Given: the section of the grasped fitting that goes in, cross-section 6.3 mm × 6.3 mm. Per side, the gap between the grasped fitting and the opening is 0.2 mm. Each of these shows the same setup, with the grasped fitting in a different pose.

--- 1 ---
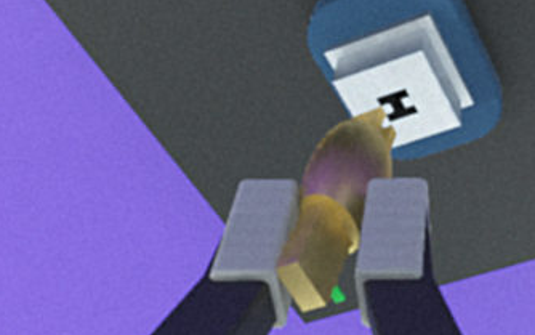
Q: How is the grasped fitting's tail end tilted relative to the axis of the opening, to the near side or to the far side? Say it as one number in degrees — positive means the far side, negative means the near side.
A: -6

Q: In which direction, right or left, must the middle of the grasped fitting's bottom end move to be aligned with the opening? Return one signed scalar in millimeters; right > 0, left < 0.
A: 3.8

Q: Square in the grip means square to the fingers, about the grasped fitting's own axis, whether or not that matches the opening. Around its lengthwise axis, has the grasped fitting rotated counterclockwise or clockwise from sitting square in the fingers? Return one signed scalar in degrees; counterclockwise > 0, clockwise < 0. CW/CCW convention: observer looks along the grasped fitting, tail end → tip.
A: 24

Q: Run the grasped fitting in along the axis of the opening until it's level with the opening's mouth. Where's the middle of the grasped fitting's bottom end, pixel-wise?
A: [381, 80]

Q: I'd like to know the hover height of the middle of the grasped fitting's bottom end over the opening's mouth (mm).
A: 14.3

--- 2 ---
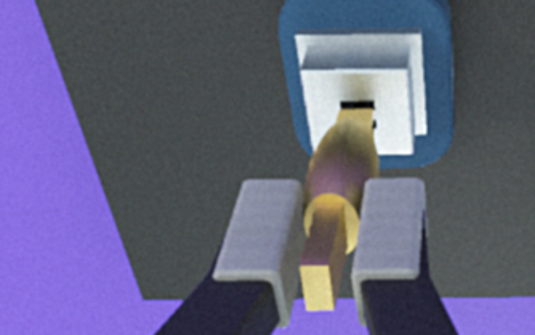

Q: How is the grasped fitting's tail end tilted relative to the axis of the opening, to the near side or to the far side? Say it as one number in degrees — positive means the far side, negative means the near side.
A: -6

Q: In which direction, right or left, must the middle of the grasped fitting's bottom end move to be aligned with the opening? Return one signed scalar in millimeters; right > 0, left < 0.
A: -0.1

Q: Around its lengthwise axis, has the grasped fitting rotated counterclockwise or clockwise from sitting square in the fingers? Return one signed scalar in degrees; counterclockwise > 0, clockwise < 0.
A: 0

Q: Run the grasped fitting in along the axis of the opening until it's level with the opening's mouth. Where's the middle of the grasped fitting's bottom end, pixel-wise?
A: [358, 114]

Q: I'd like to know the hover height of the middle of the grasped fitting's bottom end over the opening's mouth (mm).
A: 2.7

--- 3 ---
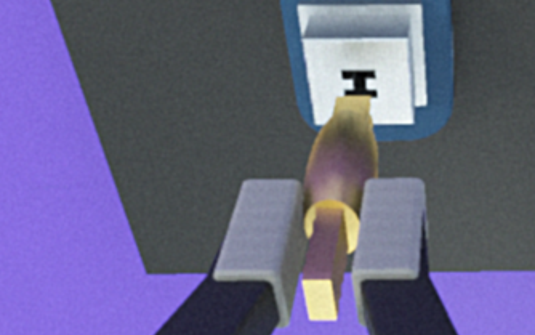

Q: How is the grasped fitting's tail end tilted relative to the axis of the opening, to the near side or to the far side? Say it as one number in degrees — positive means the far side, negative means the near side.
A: 0

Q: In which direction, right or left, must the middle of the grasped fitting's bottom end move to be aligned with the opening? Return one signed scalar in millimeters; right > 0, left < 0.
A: 0.0

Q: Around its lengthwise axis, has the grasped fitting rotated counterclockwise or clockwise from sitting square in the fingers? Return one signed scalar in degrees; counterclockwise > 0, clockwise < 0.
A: 0

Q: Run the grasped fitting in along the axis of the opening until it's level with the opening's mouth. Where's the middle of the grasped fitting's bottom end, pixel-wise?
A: [359, 84]

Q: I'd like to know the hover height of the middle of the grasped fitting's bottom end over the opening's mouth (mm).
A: 8.2

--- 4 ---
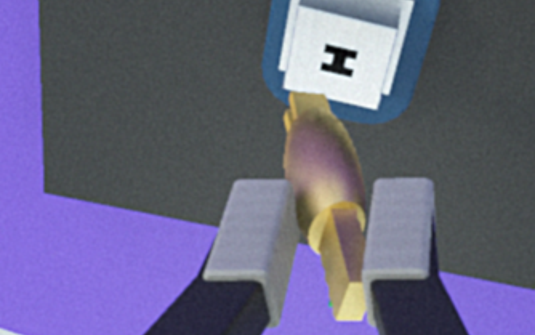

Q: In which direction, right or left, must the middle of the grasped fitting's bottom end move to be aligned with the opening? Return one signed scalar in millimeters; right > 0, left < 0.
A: 4.2

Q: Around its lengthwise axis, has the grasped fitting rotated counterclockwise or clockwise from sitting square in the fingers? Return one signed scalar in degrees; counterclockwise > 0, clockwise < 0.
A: -21

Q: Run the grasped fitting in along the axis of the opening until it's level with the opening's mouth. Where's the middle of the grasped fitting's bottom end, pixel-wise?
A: [317, 55]

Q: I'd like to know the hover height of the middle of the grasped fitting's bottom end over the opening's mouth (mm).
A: 16.5
